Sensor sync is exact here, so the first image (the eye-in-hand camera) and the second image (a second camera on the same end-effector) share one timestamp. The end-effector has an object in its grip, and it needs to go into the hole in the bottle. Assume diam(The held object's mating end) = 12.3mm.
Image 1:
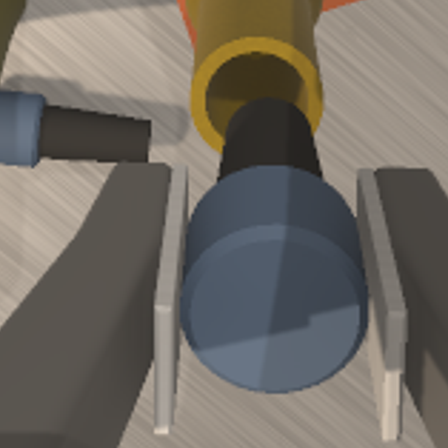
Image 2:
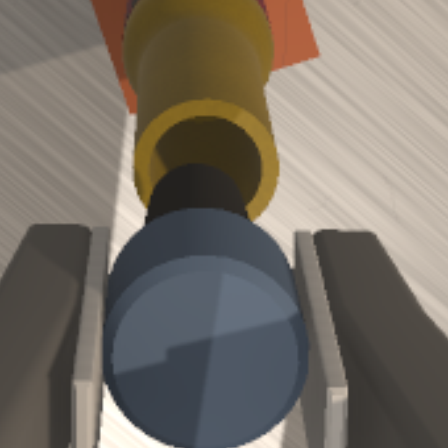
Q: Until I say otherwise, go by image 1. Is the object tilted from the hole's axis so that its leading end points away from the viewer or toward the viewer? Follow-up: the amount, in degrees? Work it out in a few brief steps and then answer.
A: Leading end at [268, 138]
30 mm back along its center line: [272, 264]
If it were straight, that would be at [274, 250]
The difference has a component of 14.2 px away from the viewer
At about 9.63 px/mm, that's 14.2 / 9.63 = 1.5 mm
Its tail end leans asin(1.5 / 30) = 3° that way, so its leading end points toward the viewer
=> Toward, 3°
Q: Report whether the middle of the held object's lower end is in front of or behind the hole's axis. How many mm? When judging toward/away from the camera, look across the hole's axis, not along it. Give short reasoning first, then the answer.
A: Image 1: leading end at [268, 138], hole at [256, 101]
Image 2: leading end at [195, 209], hole at [205, 169]
Let g be the gap along the axis, d the offset away from image 1's camera, and s the offset to the right in image 1
s ≈ 1.3 mm
In image 1 it looks 4.3 mm out along the axis: 0.33 g + 0.94 d - 0.01 s = 4.3
In image 2 it looks 4.1 mm out along the axis: 0.33 g - 0.94 d - 0.03 s = 4.1
Solving: g = 12.8 mm, d = 0.1 mm
=> Behind, 0.1 mm
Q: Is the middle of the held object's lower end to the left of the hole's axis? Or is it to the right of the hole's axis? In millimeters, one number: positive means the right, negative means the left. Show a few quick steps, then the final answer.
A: Leading end at [268, 138], hole at [256, 101]
Gap along the axis ≈ 12.8 mm
Pushed straight in, it lands at [267, 101]
Its miss has a component of 10.5 px to the right
Scale that way ≈ 8.01 px/mm
Offset = 10.5 / 8.01 = 1.3 mm
=> +1.3
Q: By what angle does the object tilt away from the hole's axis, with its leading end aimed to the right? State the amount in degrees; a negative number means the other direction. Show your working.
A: Leading end at [268, 138]
30 mm back along its center line: [272, 264]
If it were straight, that would be at [274, 250]
The difference has a component of 1.6 px to the left
At about 10.46 px/mm, that's 1.6 / 10.46 = 0.2 mm
Its tail end leans asin(0.2 / 30) = 0° that way
=> 0
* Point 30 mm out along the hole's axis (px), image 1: [259, 196]
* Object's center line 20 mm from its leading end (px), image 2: [200, 275]
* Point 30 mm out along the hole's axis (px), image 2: [212, 273]
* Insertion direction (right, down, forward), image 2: [0.04, -0.23, 0.97]
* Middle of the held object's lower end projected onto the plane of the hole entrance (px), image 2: [194, 169]
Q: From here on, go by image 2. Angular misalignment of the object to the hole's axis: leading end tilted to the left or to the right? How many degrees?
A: 0°
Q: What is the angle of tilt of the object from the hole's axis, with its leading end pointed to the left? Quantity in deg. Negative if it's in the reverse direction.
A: 0
